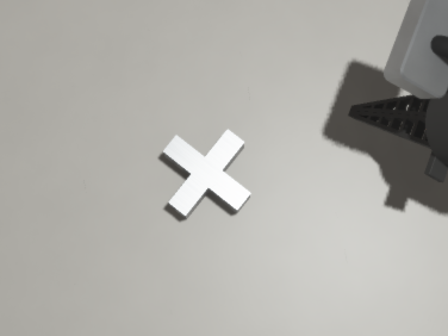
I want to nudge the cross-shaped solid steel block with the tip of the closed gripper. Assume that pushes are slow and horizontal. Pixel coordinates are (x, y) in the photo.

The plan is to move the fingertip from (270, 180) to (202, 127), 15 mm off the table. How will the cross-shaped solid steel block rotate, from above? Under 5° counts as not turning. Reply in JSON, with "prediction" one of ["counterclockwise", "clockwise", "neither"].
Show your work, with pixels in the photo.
In the photo, it goes mostly left.
The center of mass is at (207, 174).
The push's line passes above the center of mass.
Pushing left, above the center of mass, turns it counterclockwise.
Answer: {"prediction": "counterclockwise"}
